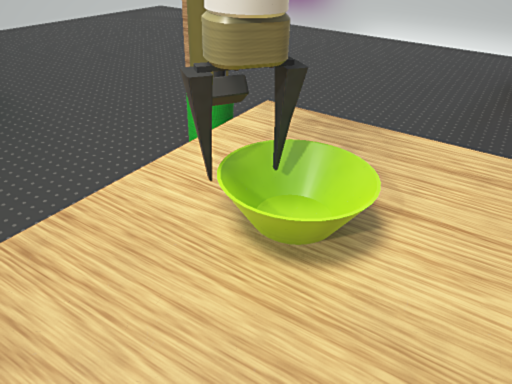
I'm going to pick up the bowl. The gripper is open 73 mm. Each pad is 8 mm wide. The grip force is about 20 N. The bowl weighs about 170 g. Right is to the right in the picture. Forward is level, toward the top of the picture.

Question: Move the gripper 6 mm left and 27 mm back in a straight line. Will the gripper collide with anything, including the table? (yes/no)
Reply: no
